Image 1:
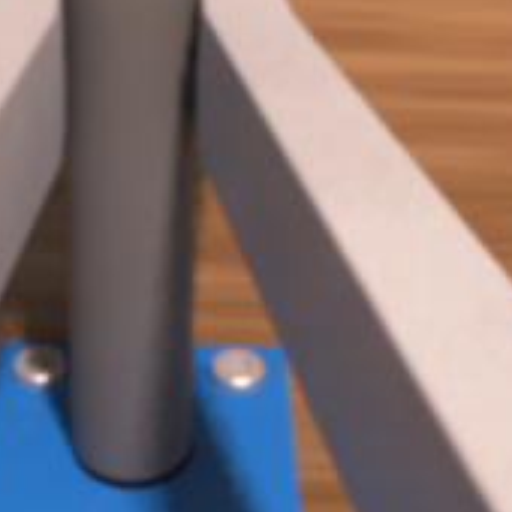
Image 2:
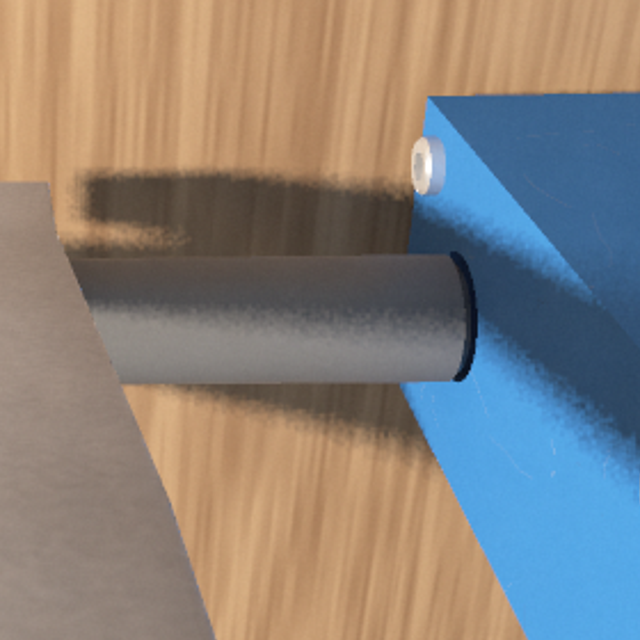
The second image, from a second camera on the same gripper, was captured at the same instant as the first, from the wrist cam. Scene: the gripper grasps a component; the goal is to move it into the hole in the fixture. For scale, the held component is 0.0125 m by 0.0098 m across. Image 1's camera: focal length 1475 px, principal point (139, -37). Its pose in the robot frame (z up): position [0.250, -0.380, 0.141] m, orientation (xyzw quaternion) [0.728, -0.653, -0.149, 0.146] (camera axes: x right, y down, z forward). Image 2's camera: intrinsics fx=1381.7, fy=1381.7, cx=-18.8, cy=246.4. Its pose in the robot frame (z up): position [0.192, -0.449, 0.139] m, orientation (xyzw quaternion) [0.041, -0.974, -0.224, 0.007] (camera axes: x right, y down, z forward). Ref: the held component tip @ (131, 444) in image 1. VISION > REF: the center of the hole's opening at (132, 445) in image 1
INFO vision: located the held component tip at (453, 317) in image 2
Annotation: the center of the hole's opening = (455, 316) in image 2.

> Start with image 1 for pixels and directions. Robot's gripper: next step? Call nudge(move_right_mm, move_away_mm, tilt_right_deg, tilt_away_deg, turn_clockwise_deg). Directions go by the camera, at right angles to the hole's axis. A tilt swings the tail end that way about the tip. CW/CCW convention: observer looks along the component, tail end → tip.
nudge(0.1, 0.1, 0, -1, 2)
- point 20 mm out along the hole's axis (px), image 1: (132, 288)
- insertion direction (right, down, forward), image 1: [0.00, 0.91, 0.41]
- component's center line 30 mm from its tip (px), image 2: (146, 320)
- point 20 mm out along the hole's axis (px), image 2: (250, 319)
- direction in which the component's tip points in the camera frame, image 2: [1.00, -0.01, -0.02]
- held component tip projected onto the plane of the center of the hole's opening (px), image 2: (455, 317)
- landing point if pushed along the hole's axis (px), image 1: (131, 445)
